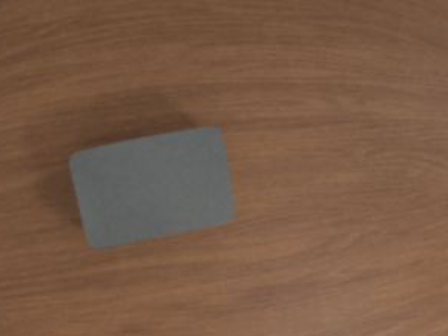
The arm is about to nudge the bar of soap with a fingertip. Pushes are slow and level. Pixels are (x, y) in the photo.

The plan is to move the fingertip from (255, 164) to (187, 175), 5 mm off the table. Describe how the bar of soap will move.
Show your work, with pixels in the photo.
In the photo, it goes mostly left.
The center of mass is at (152, 185).
The push's line passes through the center of mass.
Pushing left, through the center of mass, slides it with almost no turn.
Answer: It slides along with almost no turn.
